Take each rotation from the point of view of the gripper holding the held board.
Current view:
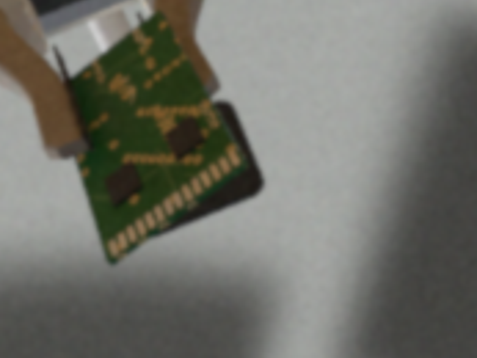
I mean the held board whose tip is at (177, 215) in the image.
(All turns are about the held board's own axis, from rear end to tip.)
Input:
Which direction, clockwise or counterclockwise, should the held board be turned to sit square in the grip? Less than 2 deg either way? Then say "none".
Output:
Counterclockwise
